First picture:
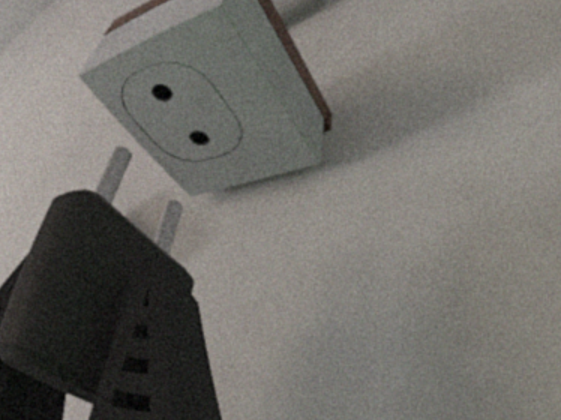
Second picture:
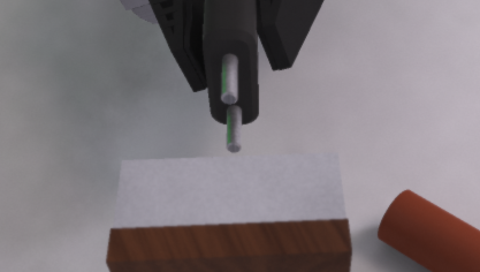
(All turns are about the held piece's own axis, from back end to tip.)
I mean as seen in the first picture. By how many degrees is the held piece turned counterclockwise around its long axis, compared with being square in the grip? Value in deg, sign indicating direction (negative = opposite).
17

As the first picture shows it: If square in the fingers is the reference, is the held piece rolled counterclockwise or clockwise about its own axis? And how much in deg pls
17 degrees counterclockwise

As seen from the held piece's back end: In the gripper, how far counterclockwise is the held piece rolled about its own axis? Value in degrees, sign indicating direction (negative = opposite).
17

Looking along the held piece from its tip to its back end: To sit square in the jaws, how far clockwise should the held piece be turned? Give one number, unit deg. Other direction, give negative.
-17
